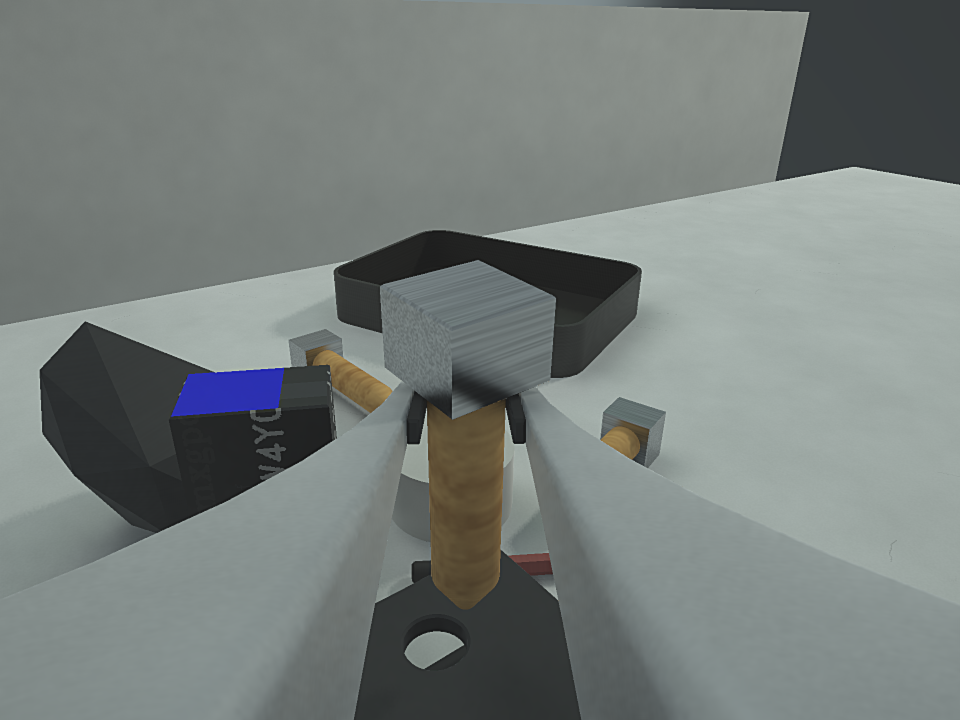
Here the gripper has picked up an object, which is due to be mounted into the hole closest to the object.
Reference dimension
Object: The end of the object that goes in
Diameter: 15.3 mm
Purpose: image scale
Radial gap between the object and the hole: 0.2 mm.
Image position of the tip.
[465, 601]

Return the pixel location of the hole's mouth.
[435, 641]

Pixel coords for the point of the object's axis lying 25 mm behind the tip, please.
[465, 518]

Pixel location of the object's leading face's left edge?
[455, 601]

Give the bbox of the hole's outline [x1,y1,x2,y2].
[402, 615, 467, 668]

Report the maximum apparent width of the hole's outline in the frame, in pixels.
65

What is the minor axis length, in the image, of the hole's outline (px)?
52

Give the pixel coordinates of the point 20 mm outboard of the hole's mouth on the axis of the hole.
[434, 578]

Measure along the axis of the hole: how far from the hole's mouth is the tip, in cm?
1.47 cm

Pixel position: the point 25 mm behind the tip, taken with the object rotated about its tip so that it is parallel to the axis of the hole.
[466, 515]

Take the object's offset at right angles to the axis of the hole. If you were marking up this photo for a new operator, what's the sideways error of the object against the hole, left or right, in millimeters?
Right, 7.2 mm

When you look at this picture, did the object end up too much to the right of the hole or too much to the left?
right

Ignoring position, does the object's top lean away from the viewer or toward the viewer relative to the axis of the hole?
toward

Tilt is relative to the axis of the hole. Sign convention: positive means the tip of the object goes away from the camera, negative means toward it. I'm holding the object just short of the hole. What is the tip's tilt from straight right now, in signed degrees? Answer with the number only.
2

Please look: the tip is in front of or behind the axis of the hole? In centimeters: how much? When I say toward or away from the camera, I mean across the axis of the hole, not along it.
0.19 cm in front

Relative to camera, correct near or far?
Far

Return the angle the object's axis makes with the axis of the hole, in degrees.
2
